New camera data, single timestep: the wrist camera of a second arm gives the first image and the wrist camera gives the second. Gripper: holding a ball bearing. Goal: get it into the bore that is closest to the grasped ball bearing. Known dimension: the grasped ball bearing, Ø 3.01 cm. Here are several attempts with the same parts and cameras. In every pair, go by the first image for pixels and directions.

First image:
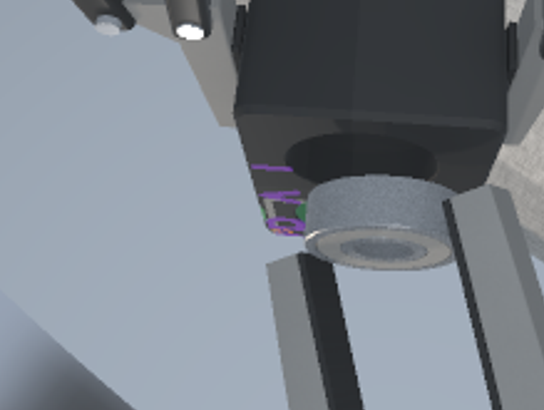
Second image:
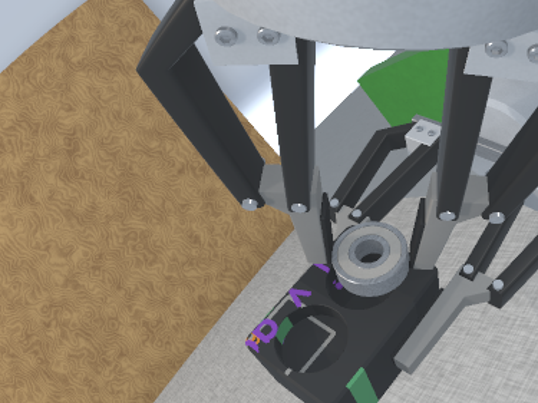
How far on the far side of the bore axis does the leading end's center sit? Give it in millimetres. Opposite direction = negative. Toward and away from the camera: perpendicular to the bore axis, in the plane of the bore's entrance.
-3.6

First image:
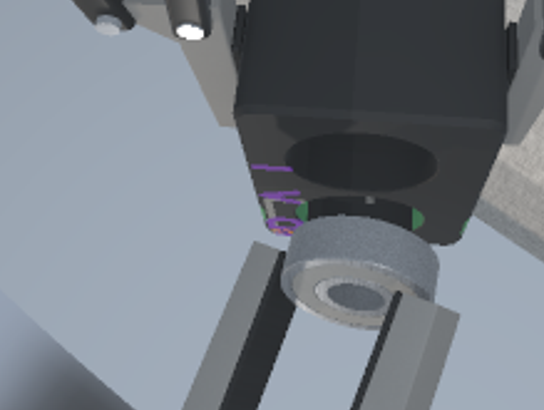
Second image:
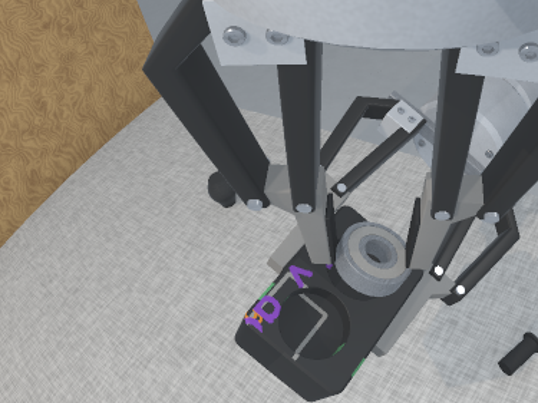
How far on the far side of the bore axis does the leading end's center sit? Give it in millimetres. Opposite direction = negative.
+6.1
